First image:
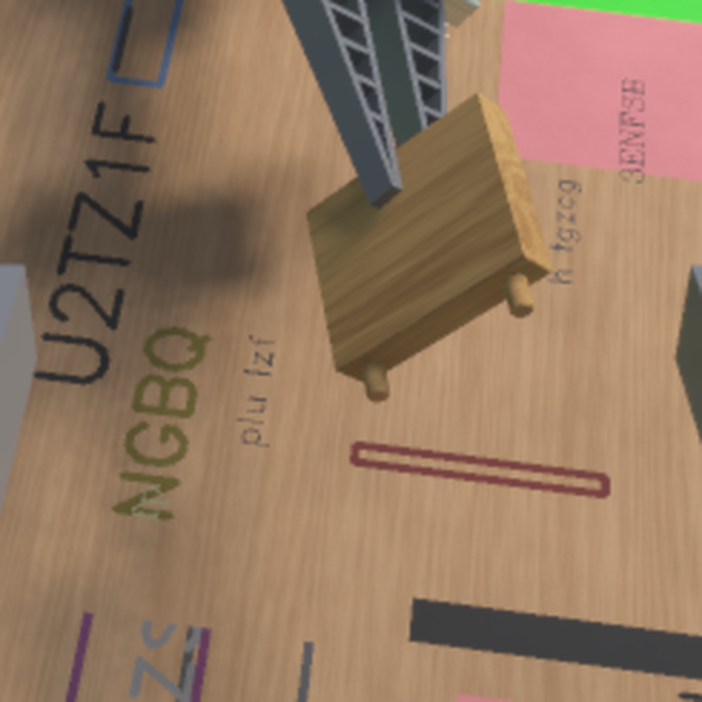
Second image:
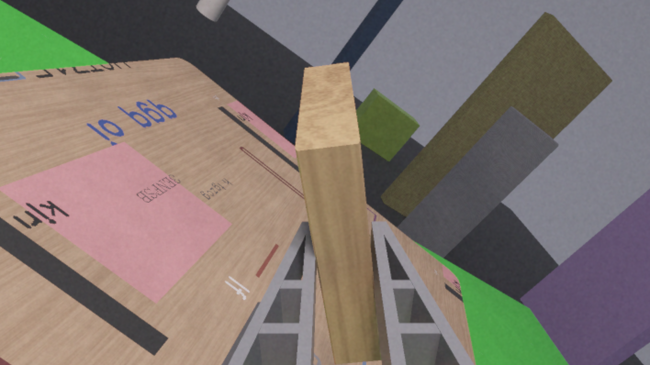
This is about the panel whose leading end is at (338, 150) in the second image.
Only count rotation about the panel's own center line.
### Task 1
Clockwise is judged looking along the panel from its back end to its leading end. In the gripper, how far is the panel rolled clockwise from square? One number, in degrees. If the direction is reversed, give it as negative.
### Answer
-7
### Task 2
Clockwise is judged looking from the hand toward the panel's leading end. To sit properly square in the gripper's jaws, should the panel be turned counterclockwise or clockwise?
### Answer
Clockwise
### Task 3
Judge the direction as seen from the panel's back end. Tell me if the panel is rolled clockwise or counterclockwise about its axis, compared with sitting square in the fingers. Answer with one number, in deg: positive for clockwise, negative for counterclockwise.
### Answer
-7
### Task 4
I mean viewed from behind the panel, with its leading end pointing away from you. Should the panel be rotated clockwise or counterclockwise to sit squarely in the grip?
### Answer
Clockwise
